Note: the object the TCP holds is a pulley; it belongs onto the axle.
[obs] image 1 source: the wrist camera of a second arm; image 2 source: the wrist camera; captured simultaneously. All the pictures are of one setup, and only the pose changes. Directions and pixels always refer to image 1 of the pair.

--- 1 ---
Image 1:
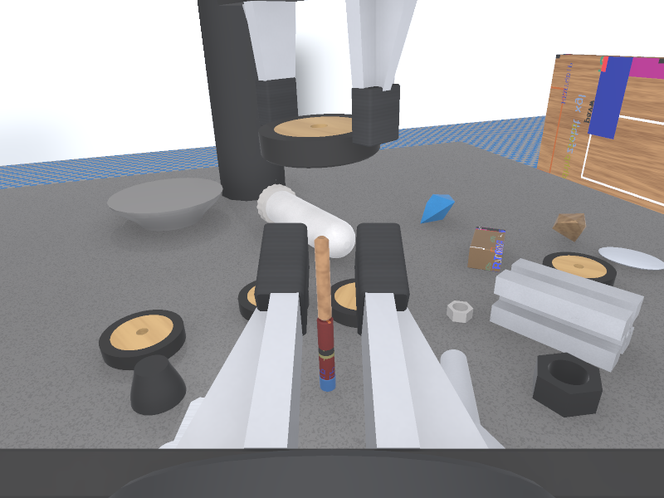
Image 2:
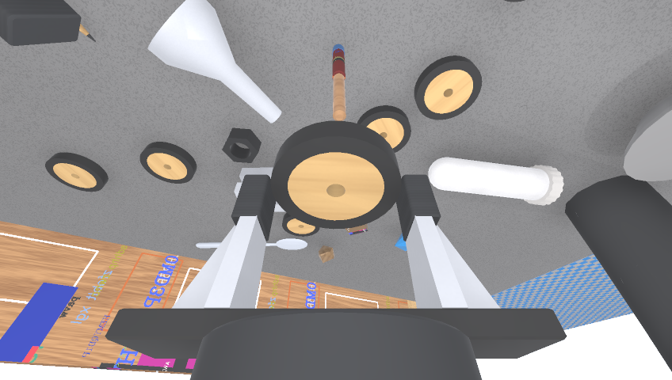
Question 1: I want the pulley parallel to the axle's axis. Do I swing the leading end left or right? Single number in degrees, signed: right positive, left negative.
-1.3

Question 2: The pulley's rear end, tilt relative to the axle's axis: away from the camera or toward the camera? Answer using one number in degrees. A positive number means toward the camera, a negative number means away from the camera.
2.0

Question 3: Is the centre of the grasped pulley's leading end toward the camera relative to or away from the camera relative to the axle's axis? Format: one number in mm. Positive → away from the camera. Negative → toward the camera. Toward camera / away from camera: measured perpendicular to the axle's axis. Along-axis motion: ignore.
-1.0
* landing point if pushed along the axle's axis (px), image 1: (324, 238)
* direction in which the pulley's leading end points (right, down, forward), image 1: [0.05, 0.88, 0.46]
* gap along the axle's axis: 35.6 mm

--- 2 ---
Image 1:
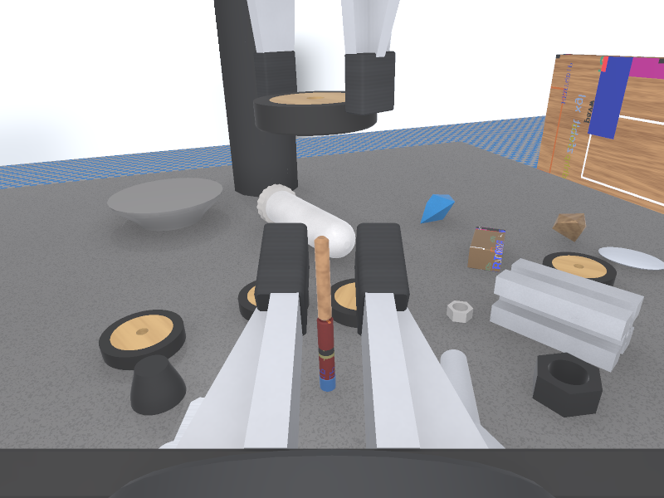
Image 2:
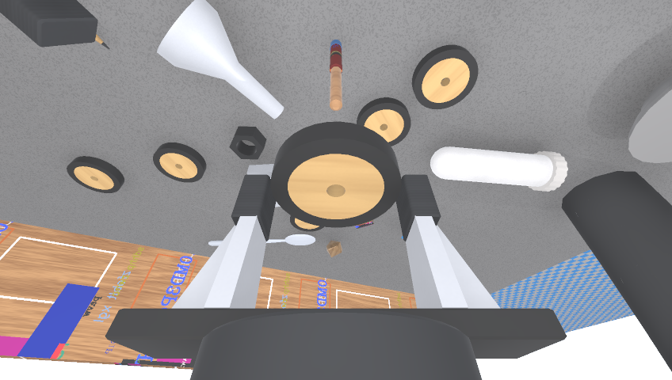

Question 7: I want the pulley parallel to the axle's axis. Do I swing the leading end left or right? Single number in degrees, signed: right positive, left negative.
0.0

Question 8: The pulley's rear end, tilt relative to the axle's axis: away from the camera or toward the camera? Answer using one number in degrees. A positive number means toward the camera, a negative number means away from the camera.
0.0

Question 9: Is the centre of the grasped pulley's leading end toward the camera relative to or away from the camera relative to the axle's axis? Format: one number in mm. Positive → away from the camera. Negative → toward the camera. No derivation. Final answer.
0.0
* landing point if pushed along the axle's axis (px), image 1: (321, 237)
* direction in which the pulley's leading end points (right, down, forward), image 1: [0.03, 0.90, 0.43]
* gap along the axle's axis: 45.1 mm

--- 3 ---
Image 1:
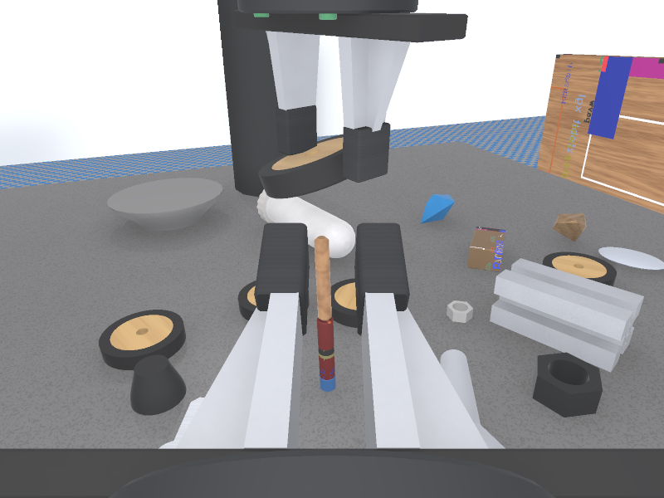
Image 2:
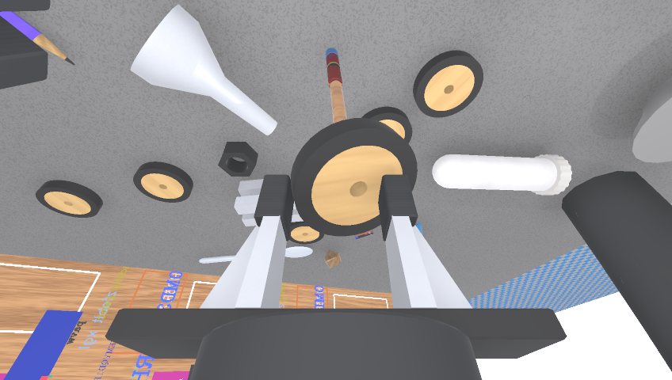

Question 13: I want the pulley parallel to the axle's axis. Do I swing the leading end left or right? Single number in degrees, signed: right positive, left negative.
-17.0

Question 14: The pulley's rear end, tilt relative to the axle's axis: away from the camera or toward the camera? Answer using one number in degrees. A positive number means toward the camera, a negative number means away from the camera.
-2.5

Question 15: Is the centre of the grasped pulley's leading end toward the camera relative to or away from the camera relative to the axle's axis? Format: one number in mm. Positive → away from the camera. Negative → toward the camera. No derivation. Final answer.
2.0
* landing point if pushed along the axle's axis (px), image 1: (322, 235)
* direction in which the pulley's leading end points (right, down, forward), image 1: [0.32, 0.87, 0.38]
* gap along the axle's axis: 25.4 mm

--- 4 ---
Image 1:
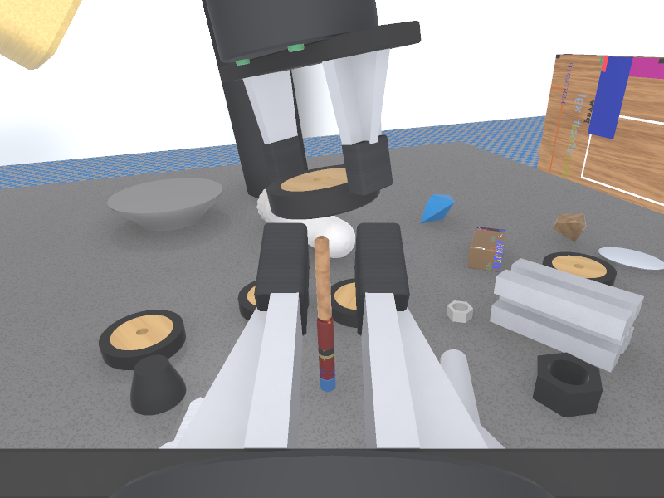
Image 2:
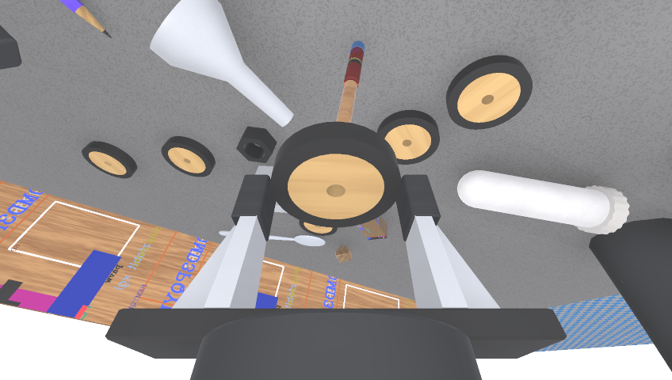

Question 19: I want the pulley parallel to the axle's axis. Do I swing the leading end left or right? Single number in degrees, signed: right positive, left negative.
-8.1

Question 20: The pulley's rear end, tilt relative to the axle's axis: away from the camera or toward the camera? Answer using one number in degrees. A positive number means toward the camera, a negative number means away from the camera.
-3.8

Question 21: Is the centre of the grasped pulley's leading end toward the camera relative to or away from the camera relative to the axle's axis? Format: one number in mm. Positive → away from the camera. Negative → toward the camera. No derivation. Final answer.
2.2
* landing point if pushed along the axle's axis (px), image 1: (326, 234)
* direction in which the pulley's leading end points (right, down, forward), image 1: [0.17, 0.91, 0.37]
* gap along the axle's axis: 14.8 mm

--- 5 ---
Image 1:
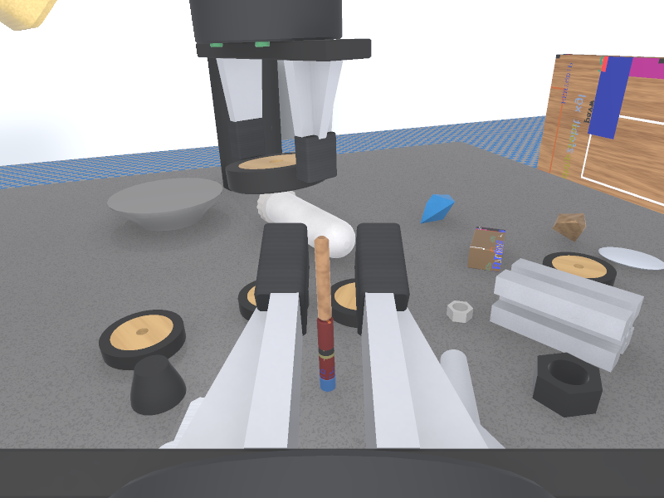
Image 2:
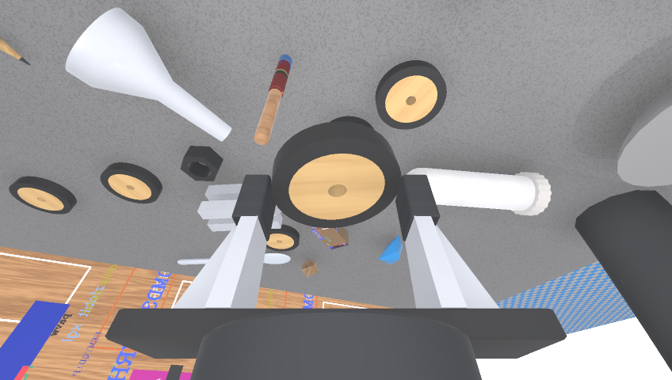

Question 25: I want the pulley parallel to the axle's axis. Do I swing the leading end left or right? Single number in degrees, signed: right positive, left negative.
-3.8

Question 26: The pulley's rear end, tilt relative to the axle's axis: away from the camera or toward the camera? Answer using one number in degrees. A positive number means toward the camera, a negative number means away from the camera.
-5.1

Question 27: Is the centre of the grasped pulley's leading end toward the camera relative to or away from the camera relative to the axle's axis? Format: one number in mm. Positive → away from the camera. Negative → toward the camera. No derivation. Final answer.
25.0
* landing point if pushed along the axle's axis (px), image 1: (282, 217)
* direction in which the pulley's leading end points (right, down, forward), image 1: [0.10, 0.93, 0.35]
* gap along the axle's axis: 16.8 mm
